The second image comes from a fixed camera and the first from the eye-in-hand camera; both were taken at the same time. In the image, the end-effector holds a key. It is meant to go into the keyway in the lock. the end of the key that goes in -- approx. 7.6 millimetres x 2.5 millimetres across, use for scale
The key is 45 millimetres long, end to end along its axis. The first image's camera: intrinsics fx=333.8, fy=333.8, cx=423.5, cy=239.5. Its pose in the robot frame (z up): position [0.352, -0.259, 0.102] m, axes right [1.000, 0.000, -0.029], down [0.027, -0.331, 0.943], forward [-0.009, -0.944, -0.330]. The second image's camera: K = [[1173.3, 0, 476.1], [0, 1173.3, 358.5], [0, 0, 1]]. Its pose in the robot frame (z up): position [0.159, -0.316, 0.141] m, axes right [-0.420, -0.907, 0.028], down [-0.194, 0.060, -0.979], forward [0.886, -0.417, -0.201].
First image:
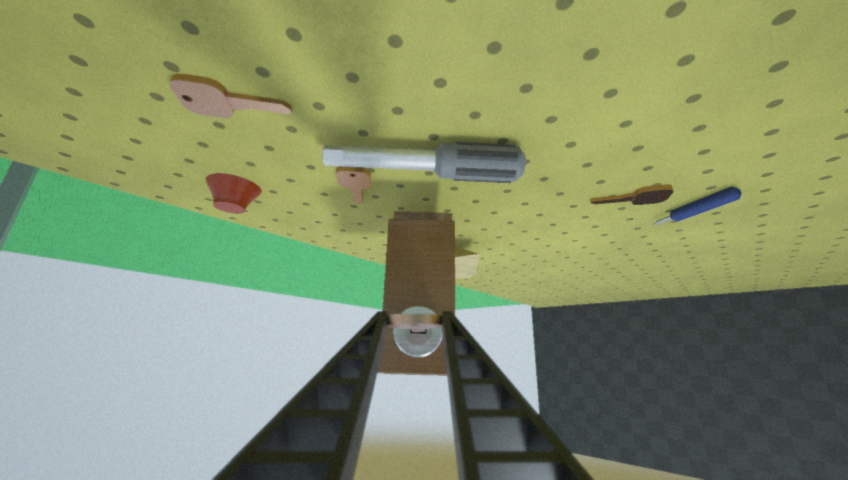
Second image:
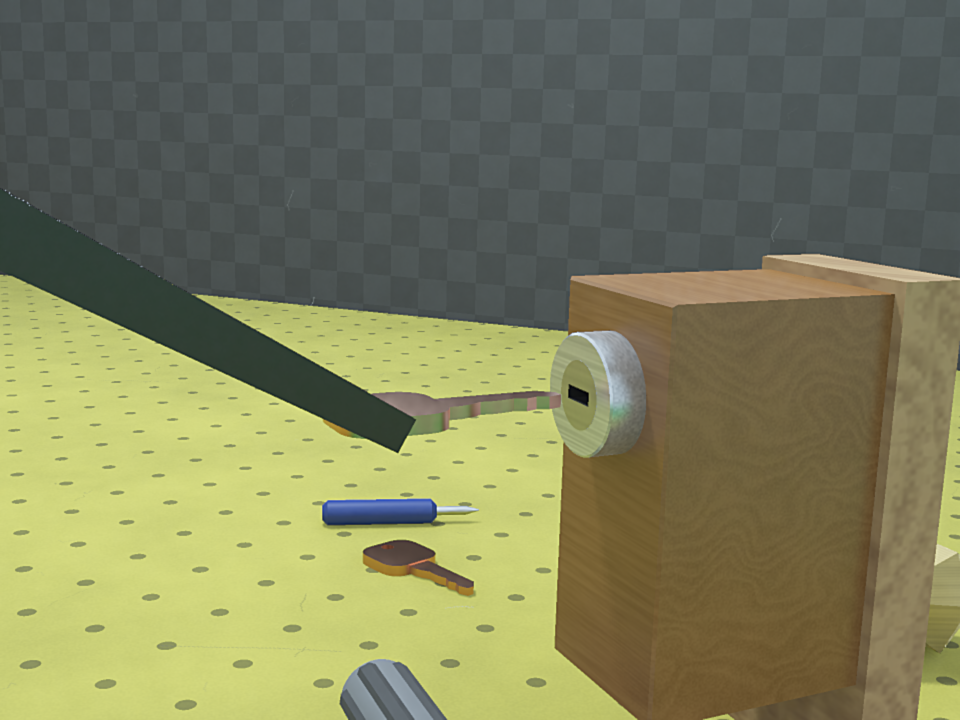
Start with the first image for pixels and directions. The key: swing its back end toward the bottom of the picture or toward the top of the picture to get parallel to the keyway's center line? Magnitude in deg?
0°
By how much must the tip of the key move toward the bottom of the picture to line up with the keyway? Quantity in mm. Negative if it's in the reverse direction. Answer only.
0.3
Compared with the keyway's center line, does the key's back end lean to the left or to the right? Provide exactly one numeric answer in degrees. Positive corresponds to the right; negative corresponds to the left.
0
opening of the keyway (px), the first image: (418, 330)
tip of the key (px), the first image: (416, 329)
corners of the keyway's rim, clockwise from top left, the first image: (410, 327), (426, 327), (426, 333), (409, 333)
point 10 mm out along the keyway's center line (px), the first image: (417, 329)
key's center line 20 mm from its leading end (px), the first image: (415, 325)
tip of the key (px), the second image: (557, 399)
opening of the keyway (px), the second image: (578, 395)
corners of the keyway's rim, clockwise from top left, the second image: (568, 383), (589, 392), (588, 407), (568, 397)
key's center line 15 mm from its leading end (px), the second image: (486, 405)
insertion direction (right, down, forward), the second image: [0.91, -0.06, 0.42]
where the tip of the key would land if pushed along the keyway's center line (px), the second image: (580, 397)
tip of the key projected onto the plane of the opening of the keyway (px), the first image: (416, 329)
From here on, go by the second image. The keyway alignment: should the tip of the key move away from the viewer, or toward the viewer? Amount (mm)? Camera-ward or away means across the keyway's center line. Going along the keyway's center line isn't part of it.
away, 0.5 mm
